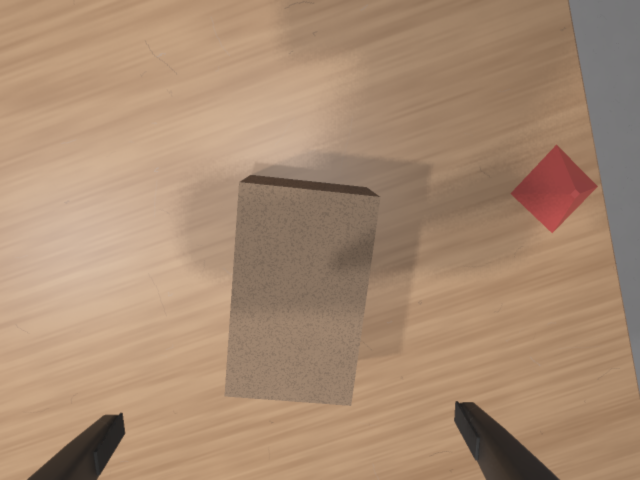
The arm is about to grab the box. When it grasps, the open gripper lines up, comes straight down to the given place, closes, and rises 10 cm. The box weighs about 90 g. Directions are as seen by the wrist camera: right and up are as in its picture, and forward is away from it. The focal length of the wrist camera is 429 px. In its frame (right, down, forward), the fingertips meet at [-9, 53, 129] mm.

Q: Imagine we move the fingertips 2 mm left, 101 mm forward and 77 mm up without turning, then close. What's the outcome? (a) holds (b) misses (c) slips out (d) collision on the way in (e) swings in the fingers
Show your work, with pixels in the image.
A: Open fingertips: [207, 197] and [392, 194]
Their height above the table: 21 mm
Way in: clear.
The fingers overlap it by 25 mm from their tips.
Width at the pads: 68 mm
Once gripped, the pads press on it head-on.
Weight: about 90 g
Center of mass: [299, 286], 53 mm horizontally from the middle of where it's gripped
The pads can hold that.
Answer: a

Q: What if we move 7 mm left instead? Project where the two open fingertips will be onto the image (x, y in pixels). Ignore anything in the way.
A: [99, 422] and [430, 410]

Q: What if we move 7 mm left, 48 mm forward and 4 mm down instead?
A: [161, 381] and [402, 373]

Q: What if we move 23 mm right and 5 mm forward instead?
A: [206, 416] and [523, 405]

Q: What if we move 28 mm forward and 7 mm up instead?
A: [159, 371] and [430, 362]

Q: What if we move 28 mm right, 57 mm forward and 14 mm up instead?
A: [249, 333] and [476, 326]

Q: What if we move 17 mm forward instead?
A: [147, 400] and [438, 390]

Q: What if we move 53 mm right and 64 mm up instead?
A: [304, 206] and [629, 200]
